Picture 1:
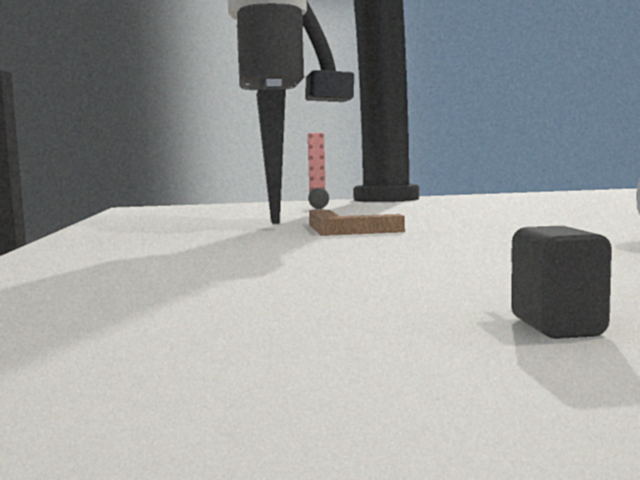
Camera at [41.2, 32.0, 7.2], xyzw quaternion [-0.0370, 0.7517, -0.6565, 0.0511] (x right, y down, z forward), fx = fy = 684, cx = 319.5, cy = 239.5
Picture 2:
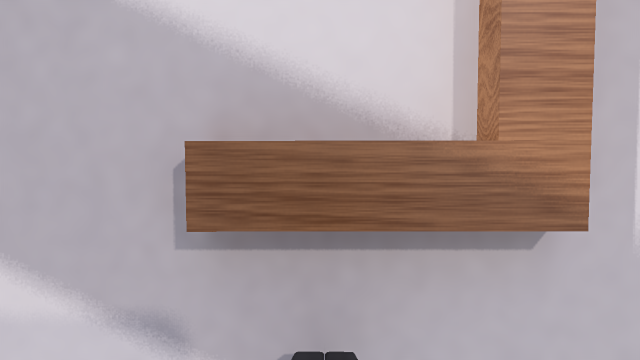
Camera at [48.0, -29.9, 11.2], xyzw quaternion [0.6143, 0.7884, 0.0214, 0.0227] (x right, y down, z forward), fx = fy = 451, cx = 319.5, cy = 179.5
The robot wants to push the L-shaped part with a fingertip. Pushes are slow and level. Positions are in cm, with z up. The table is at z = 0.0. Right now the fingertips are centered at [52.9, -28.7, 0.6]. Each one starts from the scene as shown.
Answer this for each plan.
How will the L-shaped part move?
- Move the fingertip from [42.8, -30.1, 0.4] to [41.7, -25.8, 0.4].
It slides, and turns clockwise by about 25° (seen from above).
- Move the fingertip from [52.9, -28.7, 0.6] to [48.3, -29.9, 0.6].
It slides, and turns clockwise by about 15° (seen from above).
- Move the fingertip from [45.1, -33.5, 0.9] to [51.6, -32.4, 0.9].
It slides, and turns counterclockwise by about 25° (seen from above).
